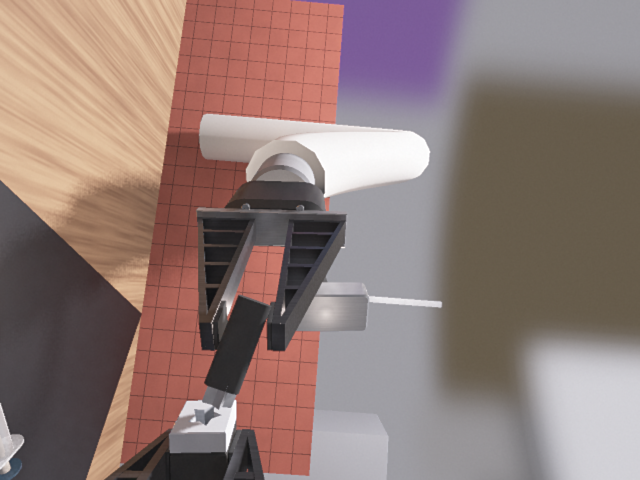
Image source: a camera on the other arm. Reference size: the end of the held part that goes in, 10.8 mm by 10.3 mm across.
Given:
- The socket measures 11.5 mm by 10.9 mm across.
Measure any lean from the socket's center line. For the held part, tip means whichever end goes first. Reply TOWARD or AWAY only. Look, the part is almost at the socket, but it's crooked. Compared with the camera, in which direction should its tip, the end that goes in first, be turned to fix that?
AWAY
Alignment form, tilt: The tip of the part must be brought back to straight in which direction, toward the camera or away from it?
The tip must be brought back 12° away from the camera.
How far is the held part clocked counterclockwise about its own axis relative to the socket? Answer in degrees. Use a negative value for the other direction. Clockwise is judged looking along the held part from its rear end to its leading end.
+2
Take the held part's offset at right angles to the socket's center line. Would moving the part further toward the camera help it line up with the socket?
No
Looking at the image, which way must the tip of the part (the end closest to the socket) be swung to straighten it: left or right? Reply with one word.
right
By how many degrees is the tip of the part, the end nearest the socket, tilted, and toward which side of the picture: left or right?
23° to the left
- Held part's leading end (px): (215, 403)
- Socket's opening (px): (205, 415)
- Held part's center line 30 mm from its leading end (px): (247, 319)
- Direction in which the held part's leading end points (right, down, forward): [-0.34, 0.93, -0.17]
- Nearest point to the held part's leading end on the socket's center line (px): (204, 401)
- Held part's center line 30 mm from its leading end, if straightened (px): (214, 320)
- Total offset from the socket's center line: 4 mm
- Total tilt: 26 deg
